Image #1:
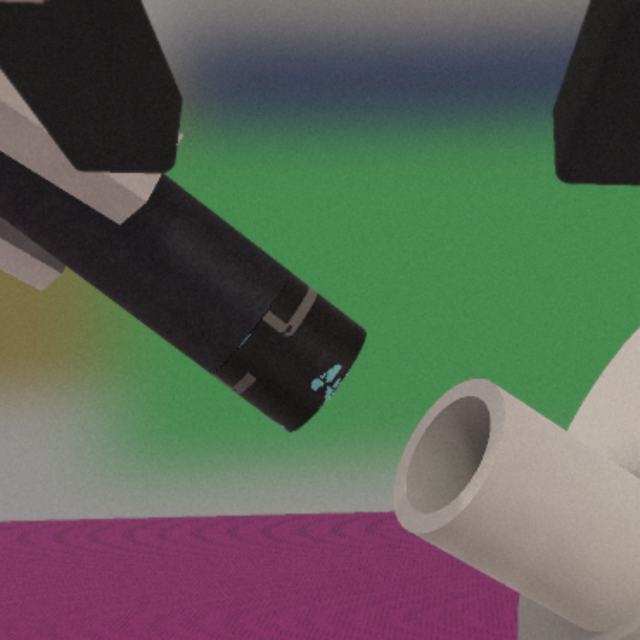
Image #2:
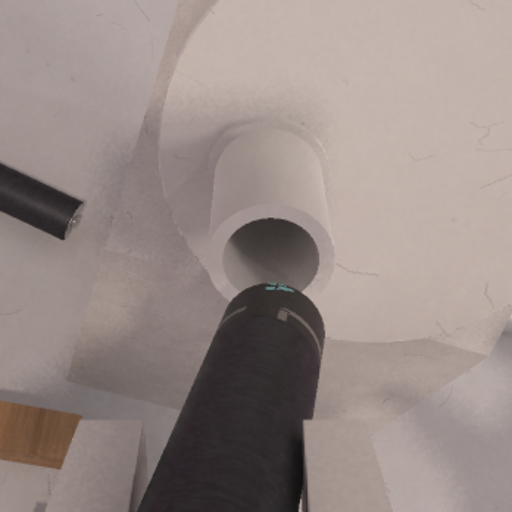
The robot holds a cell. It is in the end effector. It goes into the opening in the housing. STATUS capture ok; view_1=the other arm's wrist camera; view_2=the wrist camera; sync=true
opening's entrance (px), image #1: (447, 453)
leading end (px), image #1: (328, 381)
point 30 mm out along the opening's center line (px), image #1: (292, 359)
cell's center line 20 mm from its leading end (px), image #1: (219, 298)
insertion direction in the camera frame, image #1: [0.75, 0.55, 0.37]
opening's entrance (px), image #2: (270, 260)
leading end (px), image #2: (273, 330)
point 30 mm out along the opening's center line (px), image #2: (273, 354)
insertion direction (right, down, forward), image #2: [0.00, -0.42, 0.91]
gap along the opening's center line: 23.3 mm
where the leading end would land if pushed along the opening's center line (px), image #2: (271, 260)
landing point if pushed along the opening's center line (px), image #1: (447, 453)
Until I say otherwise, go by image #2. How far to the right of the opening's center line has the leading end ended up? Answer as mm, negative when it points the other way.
+0.1
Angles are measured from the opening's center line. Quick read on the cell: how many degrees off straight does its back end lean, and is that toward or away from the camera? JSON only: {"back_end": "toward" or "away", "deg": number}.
{"back_end": "toward", "deg": 12}
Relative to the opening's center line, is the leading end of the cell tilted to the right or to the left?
right
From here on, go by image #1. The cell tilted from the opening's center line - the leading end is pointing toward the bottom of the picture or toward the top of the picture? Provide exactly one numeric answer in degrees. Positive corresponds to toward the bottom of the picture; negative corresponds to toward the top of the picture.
+6
